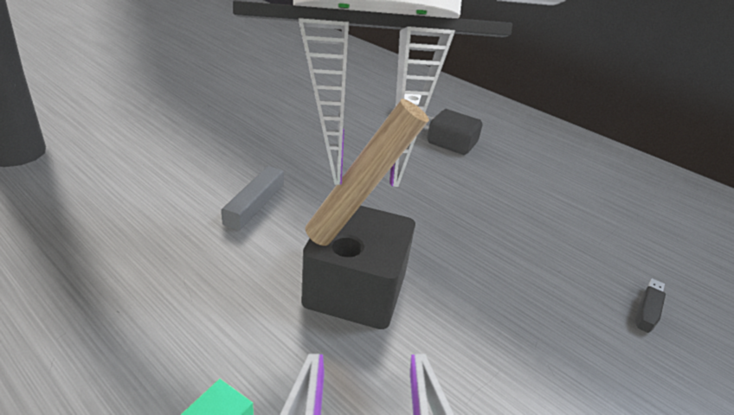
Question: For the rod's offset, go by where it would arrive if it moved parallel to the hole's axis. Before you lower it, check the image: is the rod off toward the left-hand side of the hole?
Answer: Yes
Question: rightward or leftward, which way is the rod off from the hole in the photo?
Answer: leftward
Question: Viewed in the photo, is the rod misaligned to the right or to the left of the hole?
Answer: Left
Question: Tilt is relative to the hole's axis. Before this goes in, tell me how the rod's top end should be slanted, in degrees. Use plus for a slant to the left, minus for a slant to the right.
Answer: +28°
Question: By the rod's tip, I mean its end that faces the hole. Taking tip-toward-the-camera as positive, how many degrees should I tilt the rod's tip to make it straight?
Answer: -2 degrees
